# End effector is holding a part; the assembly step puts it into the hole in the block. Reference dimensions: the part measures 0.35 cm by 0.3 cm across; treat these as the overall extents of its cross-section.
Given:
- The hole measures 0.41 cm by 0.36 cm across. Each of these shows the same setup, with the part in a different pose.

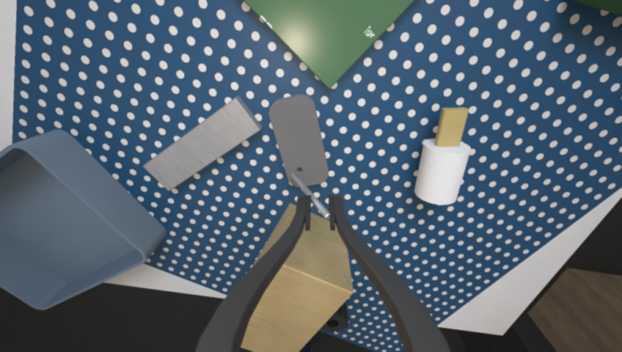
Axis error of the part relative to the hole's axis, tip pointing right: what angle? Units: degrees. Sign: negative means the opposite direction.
-22
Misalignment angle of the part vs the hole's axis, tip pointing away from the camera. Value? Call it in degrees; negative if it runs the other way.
8
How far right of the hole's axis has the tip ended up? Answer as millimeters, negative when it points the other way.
-4
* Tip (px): (292, 174)
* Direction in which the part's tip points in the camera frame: [-0.37, -0.37, 0.85]

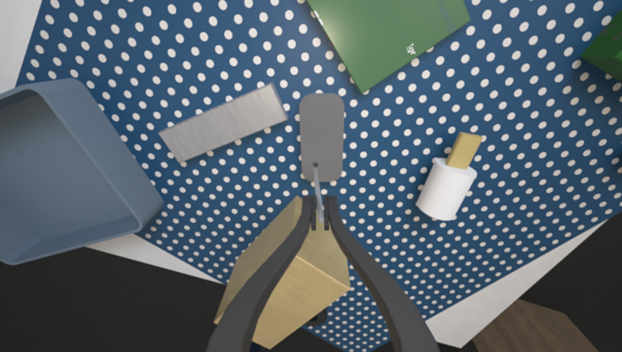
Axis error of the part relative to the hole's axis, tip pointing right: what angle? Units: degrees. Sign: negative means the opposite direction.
-4
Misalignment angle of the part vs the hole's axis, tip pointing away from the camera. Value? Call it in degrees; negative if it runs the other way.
1
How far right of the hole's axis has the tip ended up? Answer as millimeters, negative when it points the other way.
0
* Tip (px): (315, 169)
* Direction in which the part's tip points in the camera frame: [-0.04, -0.45, 0.89]

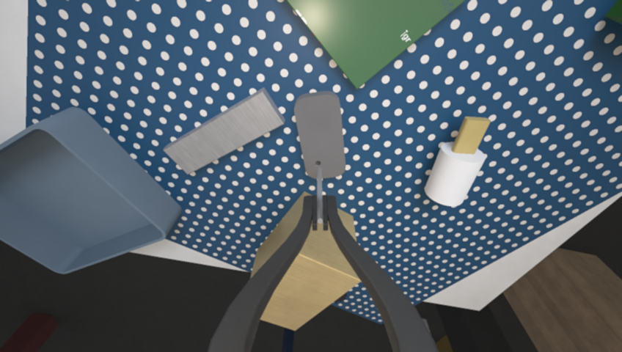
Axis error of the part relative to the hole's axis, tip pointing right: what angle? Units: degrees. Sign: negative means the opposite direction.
0
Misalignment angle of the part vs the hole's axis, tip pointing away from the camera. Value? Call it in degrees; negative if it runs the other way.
8
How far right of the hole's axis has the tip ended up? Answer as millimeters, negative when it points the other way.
1
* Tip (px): (319, 169)
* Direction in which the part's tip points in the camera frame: [0.02, -0.46, 0.89]

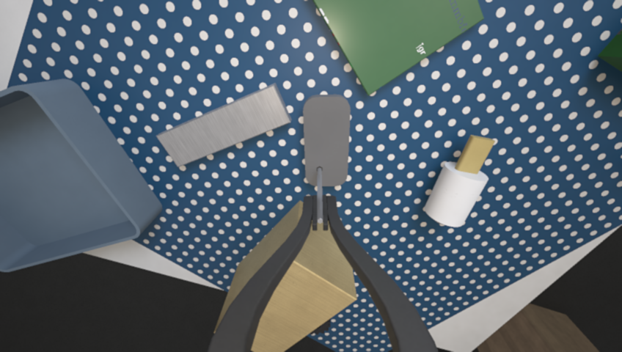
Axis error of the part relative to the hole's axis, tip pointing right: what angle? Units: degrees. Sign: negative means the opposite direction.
0
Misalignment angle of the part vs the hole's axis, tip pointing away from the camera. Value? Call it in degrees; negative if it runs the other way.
0
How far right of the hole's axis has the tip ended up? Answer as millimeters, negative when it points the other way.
0
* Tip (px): (319, 169)
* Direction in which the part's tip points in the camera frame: [0.02, -0.46, 0.89]

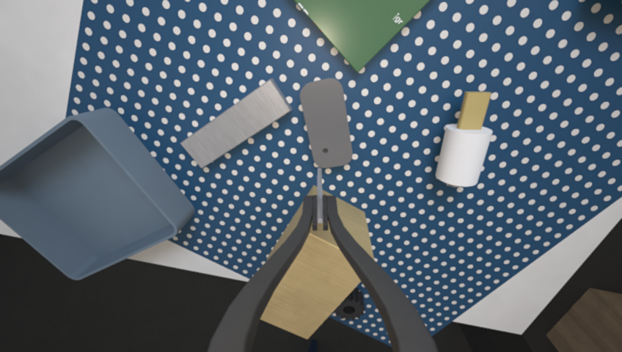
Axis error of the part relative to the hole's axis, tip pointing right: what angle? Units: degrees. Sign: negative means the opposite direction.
-3
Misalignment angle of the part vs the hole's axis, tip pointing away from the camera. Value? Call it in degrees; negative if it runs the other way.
-2
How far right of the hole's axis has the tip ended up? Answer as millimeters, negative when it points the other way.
-3
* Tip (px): (319, 169)
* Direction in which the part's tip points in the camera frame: [0.02, -0.46, 0.89]

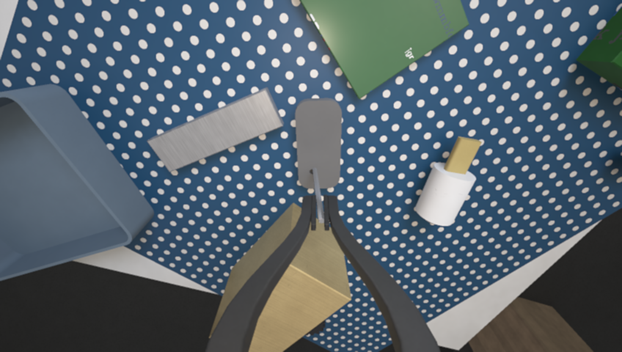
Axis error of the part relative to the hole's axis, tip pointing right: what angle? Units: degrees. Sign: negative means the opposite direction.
-2
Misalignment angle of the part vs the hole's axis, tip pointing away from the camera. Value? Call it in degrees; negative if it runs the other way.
0
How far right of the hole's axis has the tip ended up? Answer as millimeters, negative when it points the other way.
2
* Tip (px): (314, 169)
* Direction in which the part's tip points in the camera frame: [-0.05, -0.46, 0.89]

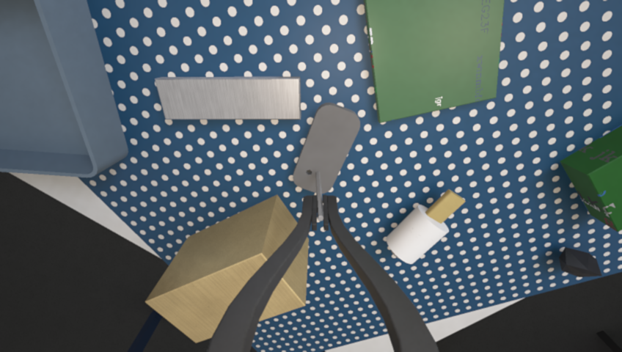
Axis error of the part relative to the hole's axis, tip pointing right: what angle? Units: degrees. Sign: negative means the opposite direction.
-1
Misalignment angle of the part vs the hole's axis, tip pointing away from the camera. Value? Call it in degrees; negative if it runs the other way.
4
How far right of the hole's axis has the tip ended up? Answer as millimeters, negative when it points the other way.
6
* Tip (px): (317, 172)
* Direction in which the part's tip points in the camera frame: [0.00, -0.40, 0.92]

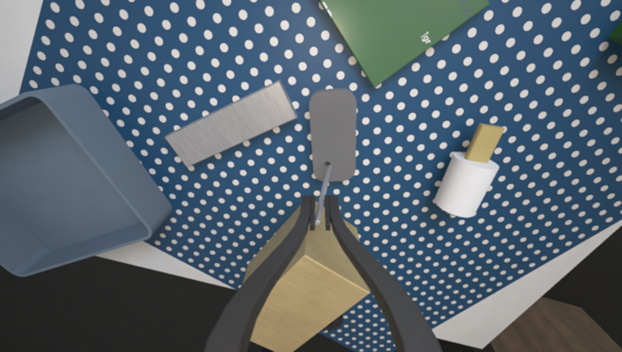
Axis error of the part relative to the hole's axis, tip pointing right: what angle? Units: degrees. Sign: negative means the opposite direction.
9
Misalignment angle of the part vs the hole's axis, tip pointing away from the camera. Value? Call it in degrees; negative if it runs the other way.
-3
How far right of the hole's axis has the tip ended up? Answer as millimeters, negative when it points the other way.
1
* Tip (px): (329, 166)
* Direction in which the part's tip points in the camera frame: [0.17, -0.51, 0.84]
